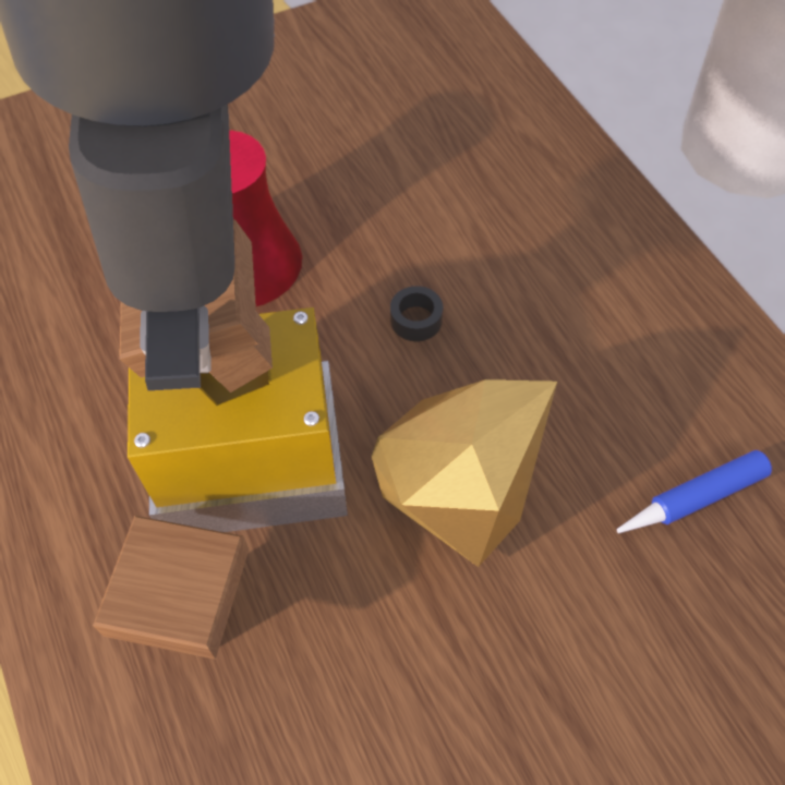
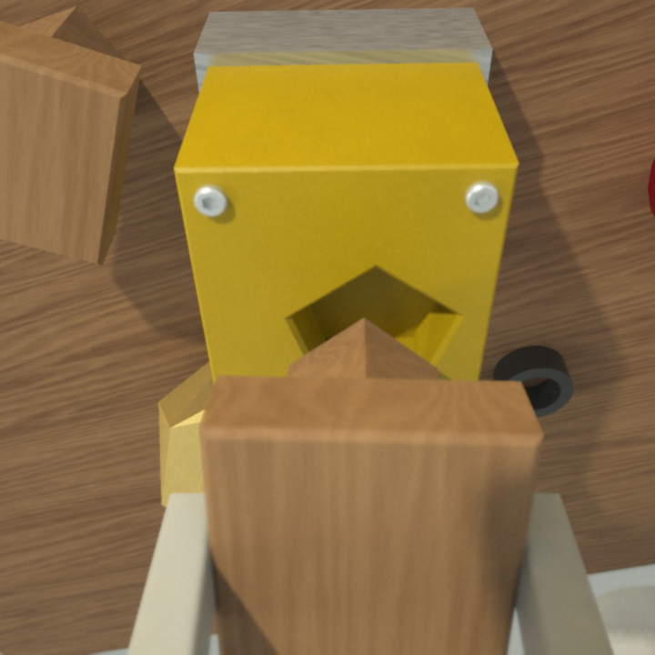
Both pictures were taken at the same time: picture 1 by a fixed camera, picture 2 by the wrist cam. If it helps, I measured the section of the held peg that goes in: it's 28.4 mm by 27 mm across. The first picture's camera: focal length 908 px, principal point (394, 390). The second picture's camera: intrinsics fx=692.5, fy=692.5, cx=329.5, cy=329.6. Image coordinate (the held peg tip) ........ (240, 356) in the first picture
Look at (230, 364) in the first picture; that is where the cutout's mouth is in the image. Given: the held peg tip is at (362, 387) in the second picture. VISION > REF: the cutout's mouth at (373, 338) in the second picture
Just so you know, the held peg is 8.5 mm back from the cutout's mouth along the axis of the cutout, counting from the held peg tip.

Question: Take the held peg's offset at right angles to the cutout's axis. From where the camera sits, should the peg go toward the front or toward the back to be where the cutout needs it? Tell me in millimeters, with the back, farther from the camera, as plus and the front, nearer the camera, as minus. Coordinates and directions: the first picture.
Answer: +3.3 mm
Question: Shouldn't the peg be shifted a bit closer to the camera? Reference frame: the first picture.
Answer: No
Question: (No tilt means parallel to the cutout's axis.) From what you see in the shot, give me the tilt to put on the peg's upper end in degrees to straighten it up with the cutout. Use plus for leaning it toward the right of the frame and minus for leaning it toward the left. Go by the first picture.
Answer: 17°
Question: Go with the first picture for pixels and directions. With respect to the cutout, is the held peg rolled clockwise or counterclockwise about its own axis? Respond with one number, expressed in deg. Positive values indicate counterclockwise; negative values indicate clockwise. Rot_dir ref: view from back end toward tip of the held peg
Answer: -1
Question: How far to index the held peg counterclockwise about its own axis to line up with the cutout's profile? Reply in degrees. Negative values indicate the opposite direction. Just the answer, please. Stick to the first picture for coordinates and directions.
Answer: 1
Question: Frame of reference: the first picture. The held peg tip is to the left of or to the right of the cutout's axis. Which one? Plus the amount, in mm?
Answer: right, 4.5 mm
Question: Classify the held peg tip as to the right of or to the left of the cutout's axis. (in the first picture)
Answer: right
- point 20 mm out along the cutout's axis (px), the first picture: (220, 334)
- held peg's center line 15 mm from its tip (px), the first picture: (222, 335)
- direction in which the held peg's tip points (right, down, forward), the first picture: [0.29, 0.44, 0.85]
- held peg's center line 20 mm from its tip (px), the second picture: (363, 447)
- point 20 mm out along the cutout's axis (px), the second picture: (378, 415)
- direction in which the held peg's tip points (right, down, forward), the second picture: [0.03, -0.43, 0.90]
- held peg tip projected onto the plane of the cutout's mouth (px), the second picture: (360, 357)
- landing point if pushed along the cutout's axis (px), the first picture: (244, 368)
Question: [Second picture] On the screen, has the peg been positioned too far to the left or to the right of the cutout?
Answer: It has been positioned too far to the left.
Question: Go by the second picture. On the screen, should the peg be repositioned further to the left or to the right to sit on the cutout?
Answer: It should be repositioned further to the right.
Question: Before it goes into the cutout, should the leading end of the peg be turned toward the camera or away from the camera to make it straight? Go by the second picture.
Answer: toward
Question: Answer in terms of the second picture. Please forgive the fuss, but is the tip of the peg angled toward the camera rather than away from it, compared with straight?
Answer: No
